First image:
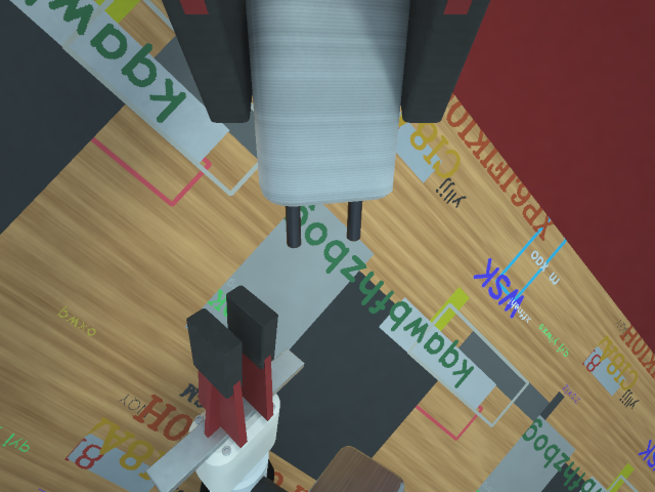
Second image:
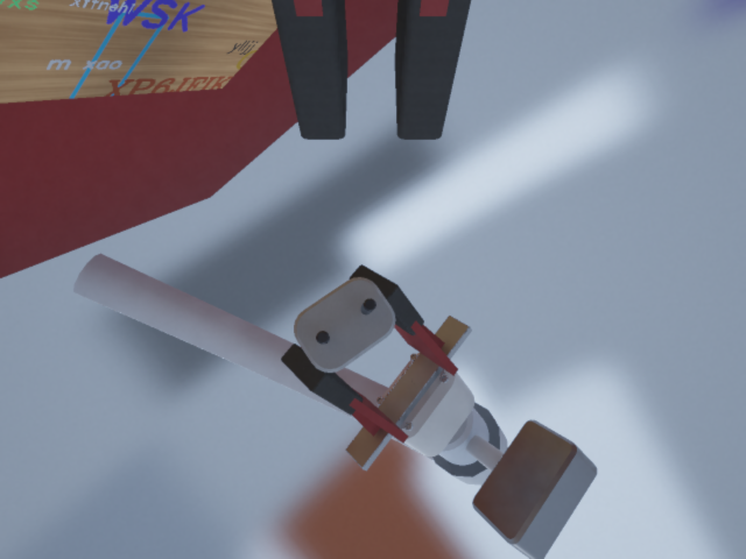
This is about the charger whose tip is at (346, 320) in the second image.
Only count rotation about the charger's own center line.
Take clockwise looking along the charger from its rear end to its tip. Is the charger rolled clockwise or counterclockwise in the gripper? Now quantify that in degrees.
15.8° counterclockwise

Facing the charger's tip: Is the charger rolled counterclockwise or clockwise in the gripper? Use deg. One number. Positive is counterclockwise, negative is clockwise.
-15.8

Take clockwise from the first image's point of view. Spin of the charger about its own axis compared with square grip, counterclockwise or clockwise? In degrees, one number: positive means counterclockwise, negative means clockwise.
15.8
